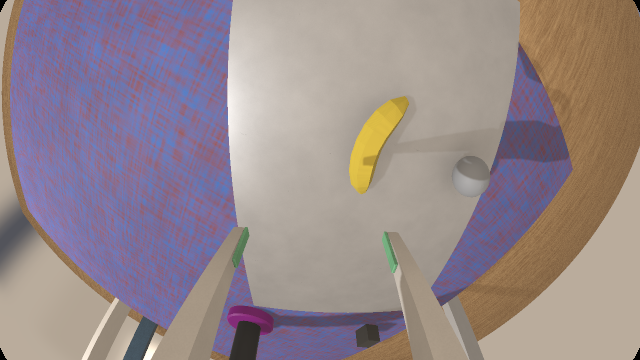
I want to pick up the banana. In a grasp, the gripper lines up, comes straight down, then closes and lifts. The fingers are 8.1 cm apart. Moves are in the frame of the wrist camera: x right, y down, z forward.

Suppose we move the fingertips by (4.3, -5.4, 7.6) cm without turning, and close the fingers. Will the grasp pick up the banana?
Yes.

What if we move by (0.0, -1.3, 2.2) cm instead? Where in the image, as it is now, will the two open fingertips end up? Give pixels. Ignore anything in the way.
(258, 205) and (374, 209)

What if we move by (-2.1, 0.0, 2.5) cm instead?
(232, 222) and (344, 228)

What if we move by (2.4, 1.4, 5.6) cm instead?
(297, 233) and (391, 234)

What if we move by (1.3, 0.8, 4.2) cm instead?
(281, 229) and (384, 232)
